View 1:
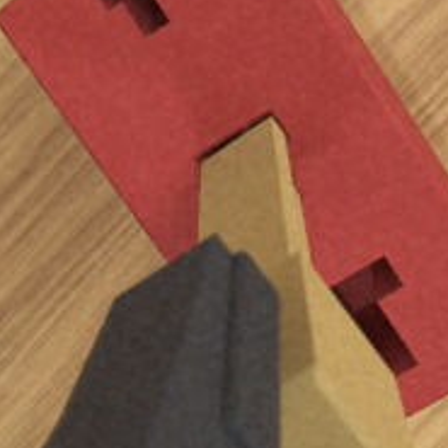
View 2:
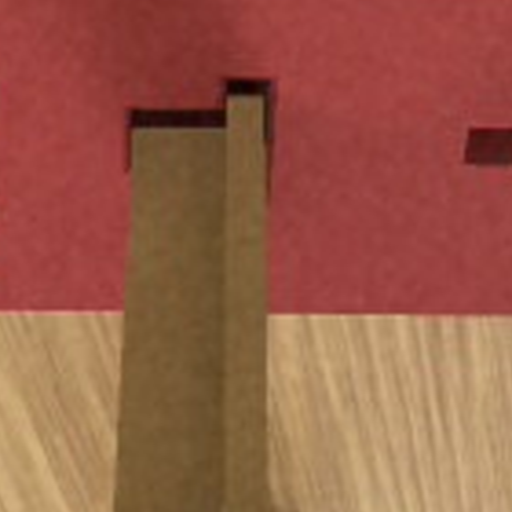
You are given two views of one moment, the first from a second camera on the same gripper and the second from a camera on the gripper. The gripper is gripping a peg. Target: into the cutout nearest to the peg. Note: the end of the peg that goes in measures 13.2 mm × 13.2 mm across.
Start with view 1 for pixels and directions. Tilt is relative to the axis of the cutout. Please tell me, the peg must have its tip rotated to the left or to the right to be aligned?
To the right.
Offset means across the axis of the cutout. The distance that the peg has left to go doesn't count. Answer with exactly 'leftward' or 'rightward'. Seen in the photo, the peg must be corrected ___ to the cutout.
leftward
